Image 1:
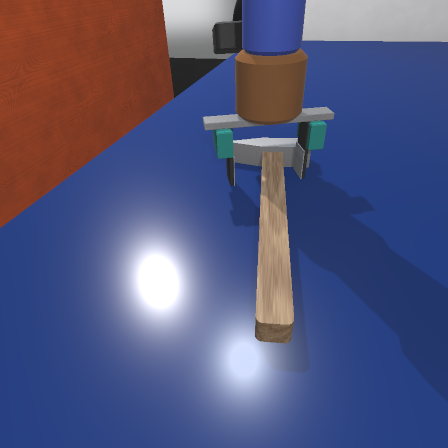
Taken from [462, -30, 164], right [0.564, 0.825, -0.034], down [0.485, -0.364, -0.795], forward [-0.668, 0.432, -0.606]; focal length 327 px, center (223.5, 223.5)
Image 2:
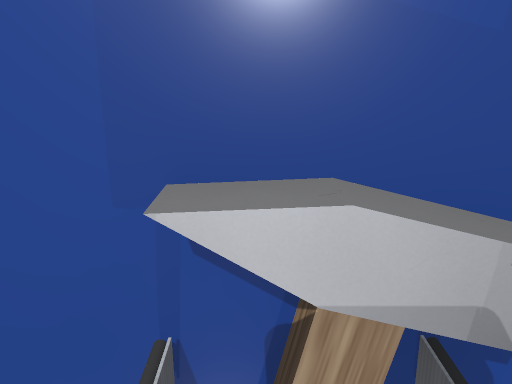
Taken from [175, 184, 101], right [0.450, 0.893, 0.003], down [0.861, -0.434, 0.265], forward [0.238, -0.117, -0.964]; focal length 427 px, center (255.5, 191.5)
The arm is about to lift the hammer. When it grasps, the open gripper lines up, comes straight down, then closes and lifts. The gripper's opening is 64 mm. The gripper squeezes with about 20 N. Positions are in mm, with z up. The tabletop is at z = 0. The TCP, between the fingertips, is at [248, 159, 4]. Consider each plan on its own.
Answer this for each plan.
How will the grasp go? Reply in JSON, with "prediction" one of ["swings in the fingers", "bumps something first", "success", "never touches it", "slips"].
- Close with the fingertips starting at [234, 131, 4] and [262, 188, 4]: {"prediction": "success"}
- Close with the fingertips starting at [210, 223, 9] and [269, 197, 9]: {"prediction": "success"}
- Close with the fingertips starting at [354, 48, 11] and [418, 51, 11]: {"prediction": "slips"}
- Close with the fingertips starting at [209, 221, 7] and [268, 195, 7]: {"prediction": "success"}
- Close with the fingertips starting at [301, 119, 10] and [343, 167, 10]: {"prediction": "bumps something first"}
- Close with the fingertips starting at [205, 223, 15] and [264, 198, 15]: {"prediction": "success"}
